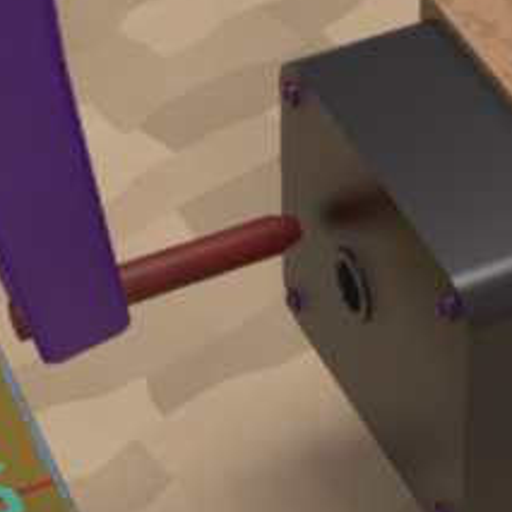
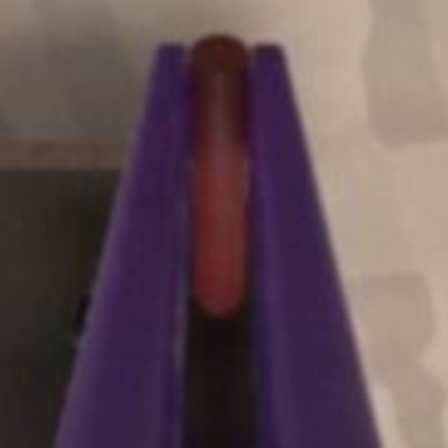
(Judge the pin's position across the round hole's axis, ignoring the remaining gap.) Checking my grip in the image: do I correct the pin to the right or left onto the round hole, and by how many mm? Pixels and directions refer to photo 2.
Left, 15.6 mm
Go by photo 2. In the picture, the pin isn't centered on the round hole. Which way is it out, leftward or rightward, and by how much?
Rightward, 15.6 mm
